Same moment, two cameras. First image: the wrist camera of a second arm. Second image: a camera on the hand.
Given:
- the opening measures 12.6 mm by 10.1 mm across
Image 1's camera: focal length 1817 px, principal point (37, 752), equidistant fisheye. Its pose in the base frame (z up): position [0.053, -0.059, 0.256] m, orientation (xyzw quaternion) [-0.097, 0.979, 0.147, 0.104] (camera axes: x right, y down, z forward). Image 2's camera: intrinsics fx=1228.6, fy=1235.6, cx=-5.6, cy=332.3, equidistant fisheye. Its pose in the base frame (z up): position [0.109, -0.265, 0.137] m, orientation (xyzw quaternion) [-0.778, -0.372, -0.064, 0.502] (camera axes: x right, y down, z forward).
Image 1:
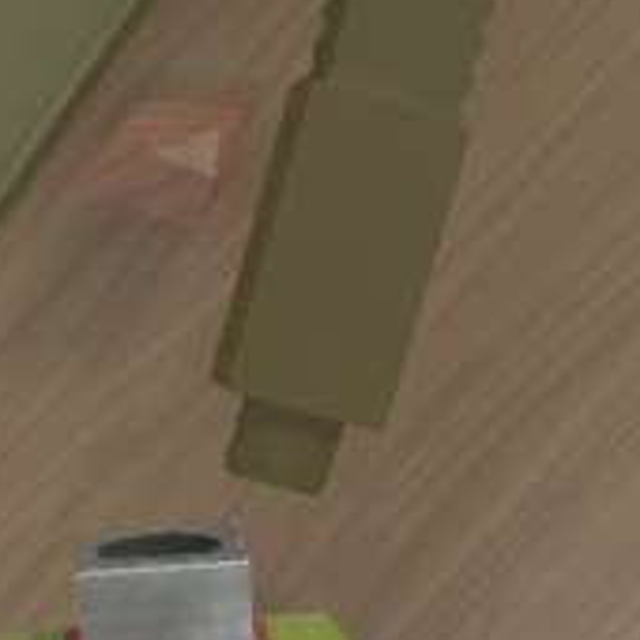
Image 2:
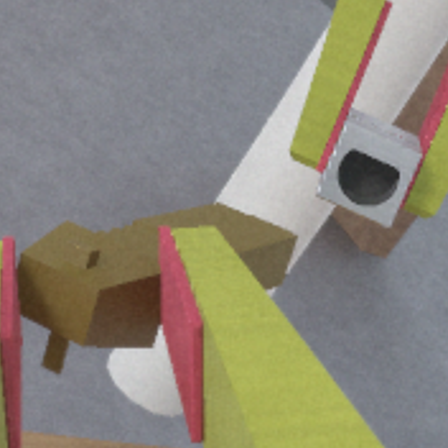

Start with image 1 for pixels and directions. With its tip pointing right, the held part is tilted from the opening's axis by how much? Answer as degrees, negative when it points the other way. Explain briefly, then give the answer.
Tip at (272, 481)
50 mm back along its center line: (397, 43)
If it were straight, that would be at (242, 23)
The difference has a component of 155.3 px right
At about 9.38 px/mm, that's 155.3 / 9.38 = 16.6 mm
Its tail end leans asin(16.6 / 50) = 19° that way, so its tip points left
Answer: -19

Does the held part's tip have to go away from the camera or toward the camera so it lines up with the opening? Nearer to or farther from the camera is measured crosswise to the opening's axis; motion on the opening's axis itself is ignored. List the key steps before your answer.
Tip at (272, 481), opening at (158, 547)
Gap along the axis ≈ 2.0 mm
Pushed straight in, it lands at (273, 499)
Its miss has a component of 41.3 px away from the camera
Scale that way ≈ 2.02 px/mm
Offset = 41.3 / 2.02 = 20.4 mm
Answer: Toward

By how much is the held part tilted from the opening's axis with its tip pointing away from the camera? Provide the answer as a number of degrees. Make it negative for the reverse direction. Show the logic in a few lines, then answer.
If it were straight, the held part would be seen about 79° from end-on
It's seen about 83° from end-on
Its tail end leans 83 - 79 = 4° away from the camera, so its tip points toward the camera
Answer: -4
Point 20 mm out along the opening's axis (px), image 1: (144, 347)
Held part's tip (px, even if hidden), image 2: (268, 238)
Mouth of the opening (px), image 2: (368, 175)
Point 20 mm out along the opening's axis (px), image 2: (367, 196)
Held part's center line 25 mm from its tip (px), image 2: (214, 253)
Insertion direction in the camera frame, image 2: [0.30, -0.31, 0.90]
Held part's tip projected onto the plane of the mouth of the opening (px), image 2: (269, 235)
